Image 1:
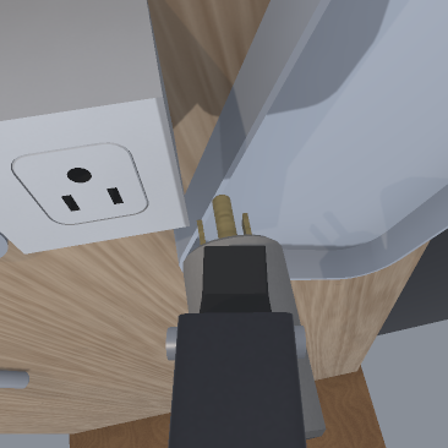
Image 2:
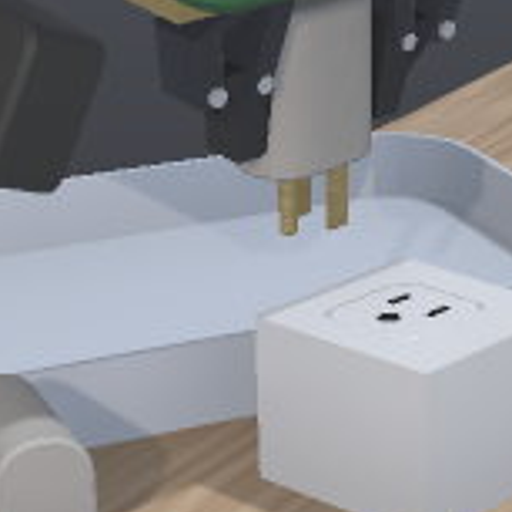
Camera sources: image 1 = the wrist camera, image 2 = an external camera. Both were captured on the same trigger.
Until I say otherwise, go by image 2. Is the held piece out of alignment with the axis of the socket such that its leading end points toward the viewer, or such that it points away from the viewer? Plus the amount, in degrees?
1° away

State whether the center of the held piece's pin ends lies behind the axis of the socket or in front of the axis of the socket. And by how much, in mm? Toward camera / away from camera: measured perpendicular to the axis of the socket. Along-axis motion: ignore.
25.3 mm behind

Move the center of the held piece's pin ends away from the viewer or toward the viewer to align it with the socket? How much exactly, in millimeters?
25.3 mm toward

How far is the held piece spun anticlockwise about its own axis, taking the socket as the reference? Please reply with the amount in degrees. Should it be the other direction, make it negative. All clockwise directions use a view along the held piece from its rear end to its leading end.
0

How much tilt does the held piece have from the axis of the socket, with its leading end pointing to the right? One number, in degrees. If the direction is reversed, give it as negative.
0

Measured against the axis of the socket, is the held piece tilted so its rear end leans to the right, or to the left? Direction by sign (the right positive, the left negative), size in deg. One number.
0
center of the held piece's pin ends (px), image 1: x=221, y=211
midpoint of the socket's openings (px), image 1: x=87, y=188
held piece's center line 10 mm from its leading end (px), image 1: x=227, y=243
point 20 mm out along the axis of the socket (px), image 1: x=91, y=252
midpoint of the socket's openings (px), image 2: x=404, y=310
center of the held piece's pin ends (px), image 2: x=305, y=227
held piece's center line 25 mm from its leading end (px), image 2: x=303, y=132
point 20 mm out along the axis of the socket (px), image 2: x=404, y=233
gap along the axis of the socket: 13.4 mm
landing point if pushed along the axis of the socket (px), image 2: x=306, y=276
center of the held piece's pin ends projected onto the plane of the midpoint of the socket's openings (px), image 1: x=213, y=171
